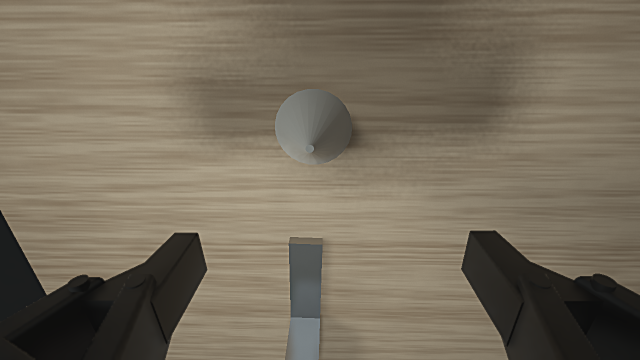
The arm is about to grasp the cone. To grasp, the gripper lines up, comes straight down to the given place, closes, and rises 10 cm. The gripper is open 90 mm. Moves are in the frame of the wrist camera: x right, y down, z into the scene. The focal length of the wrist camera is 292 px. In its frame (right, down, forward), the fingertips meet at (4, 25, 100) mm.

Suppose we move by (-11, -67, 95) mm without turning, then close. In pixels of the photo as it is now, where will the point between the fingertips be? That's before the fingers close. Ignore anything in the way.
(310, 116)

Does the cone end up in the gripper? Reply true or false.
false
